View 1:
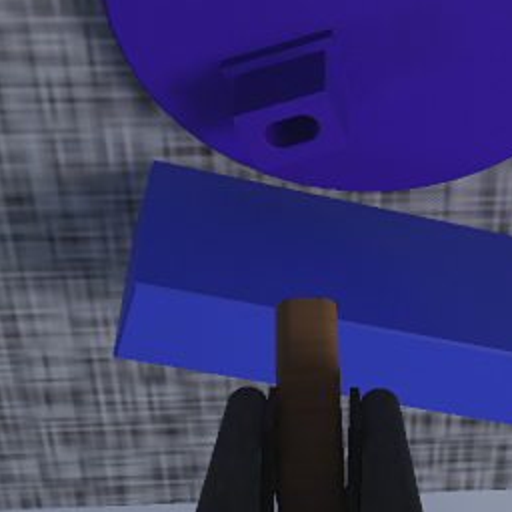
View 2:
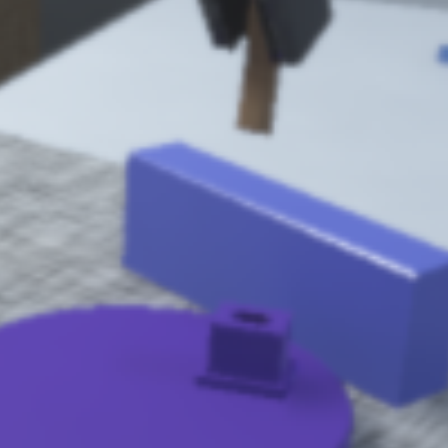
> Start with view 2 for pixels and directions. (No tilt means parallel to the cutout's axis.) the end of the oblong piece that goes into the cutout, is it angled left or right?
left

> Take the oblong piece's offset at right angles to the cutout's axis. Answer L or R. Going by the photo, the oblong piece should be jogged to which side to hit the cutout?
R

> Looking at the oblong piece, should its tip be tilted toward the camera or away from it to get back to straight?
away

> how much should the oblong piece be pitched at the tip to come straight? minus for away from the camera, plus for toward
-8°
